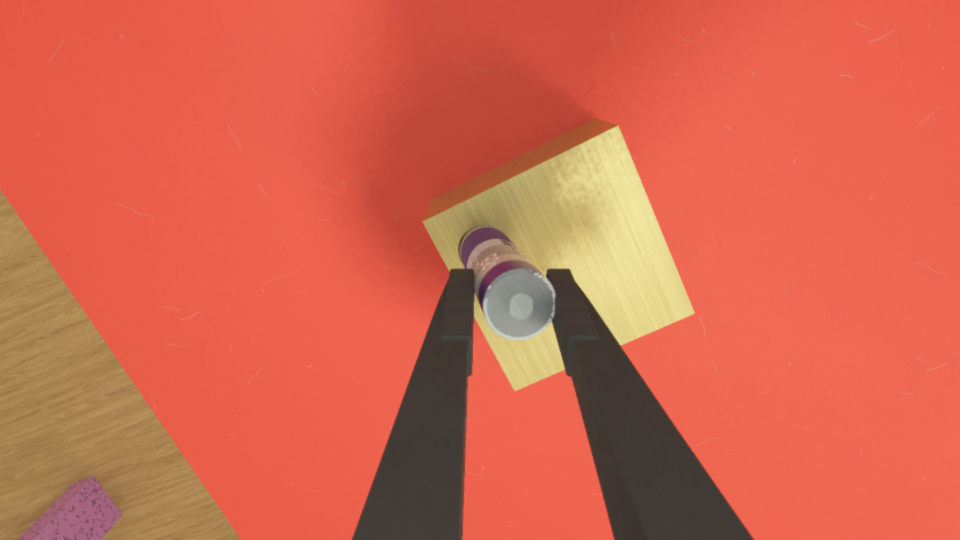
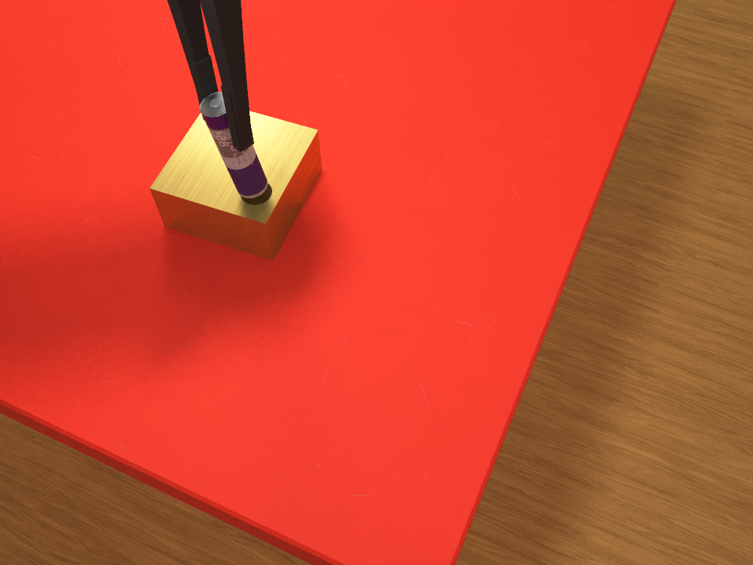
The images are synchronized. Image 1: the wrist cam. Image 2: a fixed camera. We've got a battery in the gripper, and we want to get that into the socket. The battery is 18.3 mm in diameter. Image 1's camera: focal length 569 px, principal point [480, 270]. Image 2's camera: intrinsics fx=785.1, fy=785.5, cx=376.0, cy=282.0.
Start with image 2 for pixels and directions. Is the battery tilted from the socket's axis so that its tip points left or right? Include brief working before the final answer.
Tip at [252, 186]
50 mm back along its center line: [225, 124]
If it were straight, that would be at [239, 125]
The difference has a component of 13.2 px left
At about 1.92 px/mm, that's 13.2 / 1.92 = 6.9 mm
Its back end leans asin(6.9 / 50) = 8° that way, so its tip points right
=> Right

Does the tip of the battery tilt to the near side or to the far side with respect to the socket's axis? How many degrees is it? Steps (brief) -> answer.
Tip at [252, 186]
50 mm back along its center line: [225, 124]
If it were straight, that would be at [239, 125]
The difference has a component of 4.3 px to the far side
At about 1.38 px/mm, that's 4.3 / 1.38 = 3.1 mm
Its back end leans asin(3.1 / 50) = 4° that way, so its tip points to the near side
=> 4° to the near side

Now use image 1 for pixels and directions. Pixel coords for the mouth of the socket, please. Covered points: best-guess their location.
[483, 249]

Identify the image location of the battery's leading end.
[485, 251]

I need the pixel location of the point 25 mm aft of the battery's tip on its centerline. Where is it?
[496, 267]

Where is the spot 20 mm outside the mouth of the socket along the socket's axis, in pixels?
[484, 267]

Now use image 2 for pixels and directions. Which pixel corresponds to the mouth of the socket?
[256, 192]

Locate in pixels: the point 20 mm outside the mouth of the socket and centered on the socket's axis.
[251, 169]

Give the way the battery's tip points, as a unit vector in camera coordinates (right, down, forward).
[0.16, 0.55, 0.82]

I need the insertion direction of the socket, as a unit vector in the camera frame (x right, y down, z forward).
[0.01, 0.54, 0.84]

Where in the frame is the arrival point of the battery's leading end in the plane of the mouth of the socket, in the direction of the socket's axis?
[254, 192]

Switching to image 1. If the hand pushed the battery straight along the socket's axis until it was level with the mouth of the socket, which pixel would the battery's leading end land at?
[485, 247]

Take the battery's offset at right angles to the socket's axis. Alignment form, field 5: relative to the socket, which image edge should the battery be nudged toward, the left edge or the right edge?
Left edge
